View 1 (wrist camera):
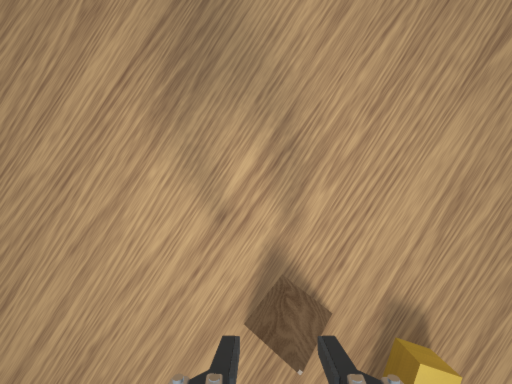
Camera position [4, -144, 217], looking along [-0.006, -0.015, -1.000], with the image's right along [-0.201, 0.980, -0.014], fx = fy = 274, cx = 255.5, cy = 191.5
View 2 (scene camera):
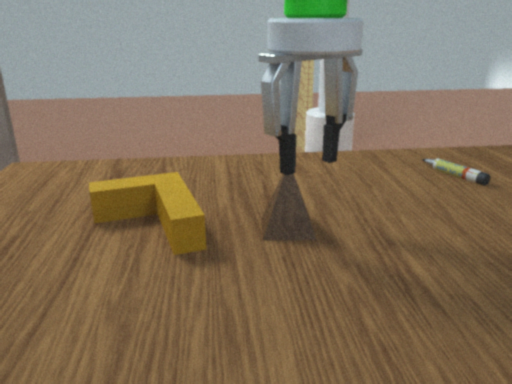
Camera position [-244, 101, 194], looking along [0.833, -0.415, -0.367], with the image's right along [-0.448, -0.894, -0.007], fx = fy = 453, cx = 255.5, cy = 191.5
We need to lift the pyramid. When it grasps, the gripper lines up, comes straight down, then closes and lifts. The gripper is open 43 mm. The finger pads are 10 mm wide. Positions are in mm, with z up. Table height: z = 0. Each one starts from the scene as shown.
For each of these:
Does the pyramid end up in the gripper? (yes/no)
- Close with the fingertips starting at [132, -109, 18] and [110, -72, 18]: no
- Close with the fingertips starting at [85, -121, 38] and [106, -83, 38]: yes
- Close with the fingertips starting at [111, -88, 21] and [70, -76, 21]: no
